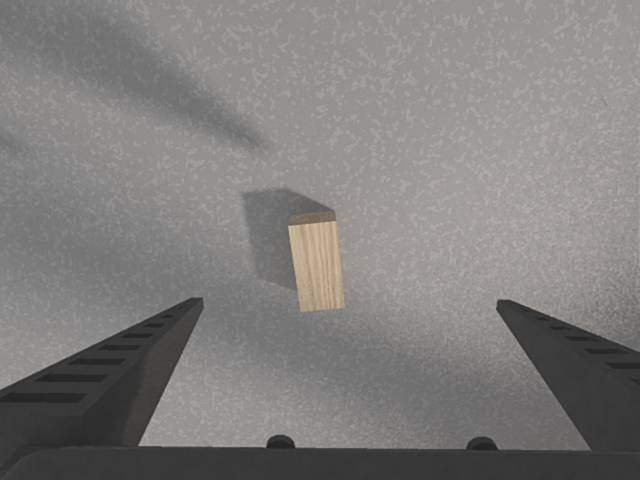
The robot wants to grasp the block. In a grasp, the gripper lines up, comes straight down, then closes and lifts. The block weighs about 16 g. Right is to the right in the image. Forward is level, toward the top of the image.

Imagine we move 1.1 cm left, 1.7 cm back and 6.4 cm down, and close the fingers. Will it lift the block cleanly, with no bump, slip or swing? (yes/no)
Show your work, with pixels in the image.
Open fingertips: (223, 272) and (417, 273)
Their height above the table: 1.4 cm
Way in: clear.
The fingers overlap it by 0.8 cm from their tips.
Width at the pads: 2.4 cm
Once gripped, the pads press on it about 5° from head-on.
Weight: about 16 g
Center of mass: (318, 260), 0.6 cm horizontally from the middle of where it's gripped
The pads can hold that.
Answer: yes

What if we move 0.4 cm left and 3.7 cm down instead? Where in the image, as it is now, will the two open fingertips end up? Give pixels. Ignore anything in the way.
(221, 263) and (452, 265)

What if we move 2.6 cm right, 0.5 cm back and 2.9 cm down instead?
(283, 281) and (523, 282)

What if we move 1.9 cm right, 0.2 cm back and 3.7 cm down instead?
(269, 267) and (500, 268)

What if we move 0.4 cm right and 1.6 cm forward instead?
(210, 261) and (516, 263)
